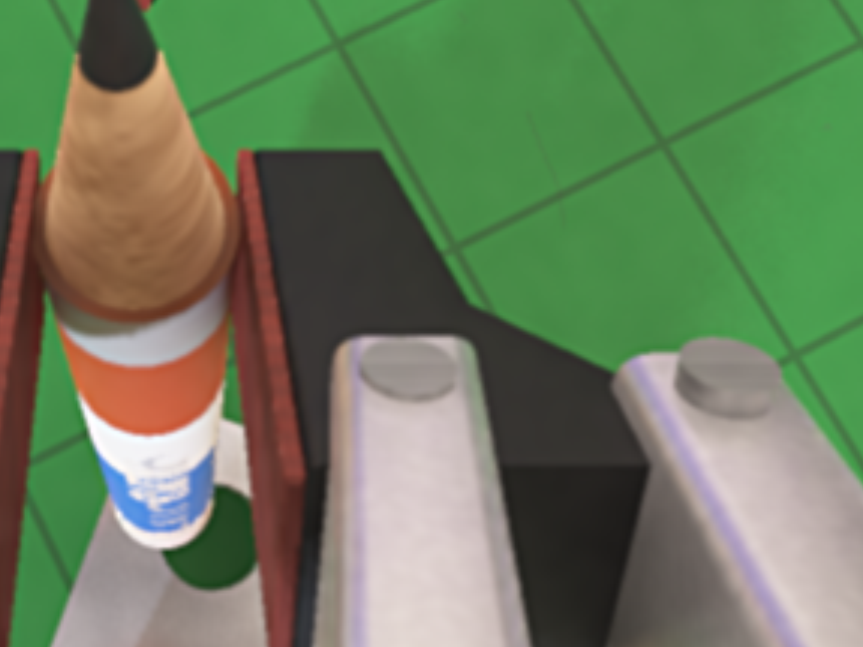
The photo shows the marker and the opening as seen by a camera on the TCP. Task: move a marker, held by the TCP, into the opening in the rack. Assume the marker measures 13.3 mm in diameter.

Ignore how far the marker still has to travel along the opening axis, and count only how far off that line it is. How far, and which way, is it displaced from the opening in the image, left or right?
8 mm left
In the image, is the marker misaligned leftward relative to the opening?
Yes
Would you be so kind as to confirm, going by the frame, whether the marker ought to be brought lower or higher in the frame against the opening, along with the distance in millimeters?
Lower, 4 mm
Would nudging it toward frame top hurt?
Yes
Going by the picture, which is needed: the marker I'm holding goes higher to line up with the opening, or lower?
lower
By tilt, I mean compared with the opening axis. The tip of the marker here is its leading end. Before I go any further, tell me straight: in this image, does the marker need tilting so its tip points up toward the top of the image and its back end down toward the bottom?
Yes
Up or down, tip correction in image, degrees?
Up 6.6°
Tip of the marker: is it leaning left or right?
Right.
